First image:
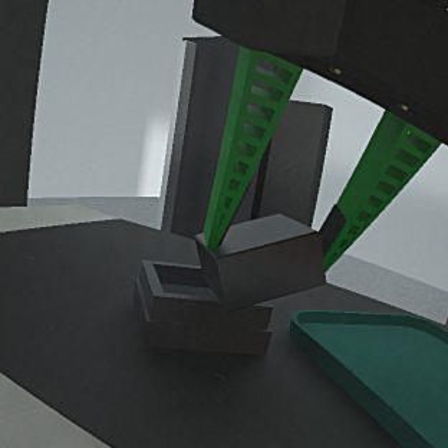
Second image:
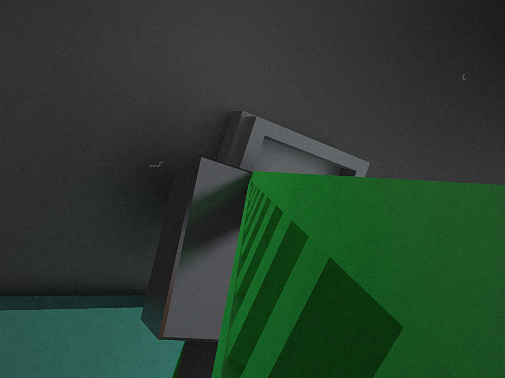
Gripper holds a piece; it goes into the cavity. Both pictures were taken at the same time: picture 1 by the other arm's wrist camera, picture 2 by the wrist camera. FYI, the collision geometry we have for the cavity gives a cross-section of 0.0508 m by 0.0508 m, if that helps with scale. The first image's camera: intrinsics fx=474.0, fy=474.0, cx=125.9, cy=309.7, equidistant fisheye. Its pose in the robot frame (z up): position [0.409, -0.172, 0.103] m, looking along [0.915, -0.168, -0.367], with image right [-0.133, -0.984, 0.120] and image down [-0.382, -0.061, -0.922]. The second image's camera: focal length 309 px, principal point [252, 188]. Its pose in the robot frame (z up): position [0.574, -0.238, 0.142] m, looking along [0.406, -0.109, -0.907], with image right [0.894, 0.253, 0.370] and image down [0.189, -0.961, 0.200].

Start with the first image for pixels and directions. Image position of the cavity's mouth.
[202, 281]
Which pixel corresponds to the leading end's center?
[261, 282]
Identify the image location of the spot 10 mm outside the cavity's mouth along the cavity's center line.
[205, 264]
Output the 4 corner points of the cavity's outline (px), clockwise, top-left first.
[152, 263], [233, 272], [259, 302], [163, 292]
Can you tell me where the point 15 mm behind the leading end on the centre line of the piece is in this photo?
[256, 254]
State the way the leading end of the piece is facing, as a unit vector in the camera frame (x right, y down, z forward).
[0.26, 0.90, 0.35]
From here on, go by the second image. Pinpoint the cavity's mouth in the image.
[295, 208]
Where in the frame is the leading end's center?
[224, 253]
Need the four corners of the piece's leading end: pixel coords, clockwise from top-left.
[176, 175], [284, 206], [269, 325], [143, 316]
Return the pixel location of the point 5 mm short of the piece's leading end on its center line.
[229, 253]
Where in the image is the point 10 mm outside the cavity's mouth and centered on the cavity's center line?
[307, 215]
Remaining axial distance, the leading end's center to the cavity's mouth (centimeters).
1.24 cm
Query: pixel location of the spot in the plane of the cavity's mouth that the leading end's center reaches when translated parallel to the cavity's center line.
[215, 241]
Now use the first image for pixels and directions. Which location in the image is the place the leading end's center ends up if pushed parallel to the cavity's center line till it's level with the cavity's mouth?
[256, 305]
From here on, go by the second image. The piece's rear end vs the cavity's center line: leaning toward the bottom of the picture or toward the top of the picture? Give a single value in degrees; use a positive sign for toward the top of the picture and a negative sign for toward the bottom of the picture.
+20
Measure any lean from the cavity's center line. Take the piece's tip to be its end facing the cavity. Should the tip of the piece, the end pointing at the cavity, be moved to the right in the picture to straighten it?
Yes
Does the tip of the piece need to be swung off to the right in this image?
Yes.
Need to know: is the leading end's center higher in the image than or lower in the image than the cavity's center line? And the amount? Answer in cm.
0.99 cm lower
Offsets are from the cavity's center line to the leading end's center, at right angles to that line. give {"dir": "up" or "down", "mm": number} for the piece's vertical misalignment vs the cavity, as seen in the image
{"dir": "down", "mm": 9.9}
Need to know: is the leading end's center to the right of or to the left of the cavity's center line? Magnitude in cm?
3.67 cm left
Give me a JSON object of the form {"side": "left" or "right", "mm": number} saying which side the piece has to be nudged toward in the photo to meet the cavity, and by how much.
{"side": "right", "mm": 36.7}
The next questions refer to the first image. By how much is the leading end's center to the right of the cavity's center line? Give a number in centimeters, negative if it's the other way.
+3.07
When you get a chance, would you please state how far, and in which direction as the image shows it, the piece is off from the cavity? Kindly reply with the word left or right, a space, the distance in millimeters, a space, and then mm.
right 30.7 mm
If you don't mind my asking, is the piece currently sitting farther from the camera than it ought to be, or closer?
closer
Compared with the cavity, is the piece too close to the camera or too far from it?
Too close
